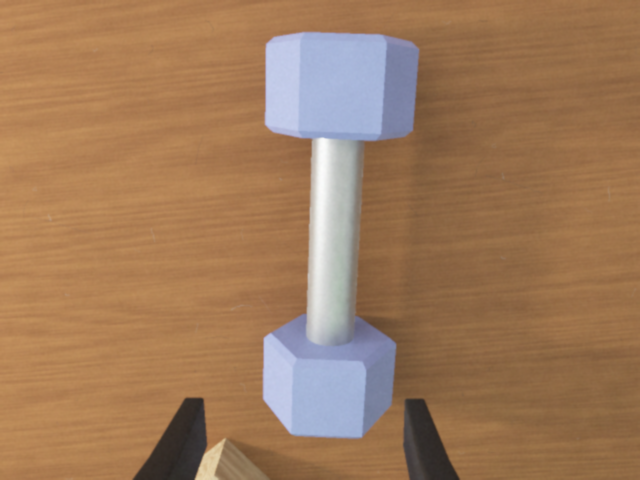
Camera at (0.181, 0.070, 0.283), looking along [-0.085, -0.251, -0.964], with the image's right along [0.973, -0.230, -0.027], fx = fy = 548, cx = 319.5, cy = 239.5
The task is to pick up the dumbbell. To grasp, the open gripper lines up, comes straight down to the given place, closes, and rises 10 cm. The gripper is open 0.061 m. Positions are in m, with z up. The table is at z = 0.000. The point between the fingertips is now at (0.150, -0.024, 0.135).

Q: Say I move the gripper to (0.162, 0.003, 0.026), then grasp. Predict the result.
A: It's held firmly, and lifts cleanly.

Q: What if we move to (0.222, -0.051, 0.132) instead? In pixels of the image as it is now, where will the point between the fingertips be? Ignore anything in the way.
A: (547, 446)
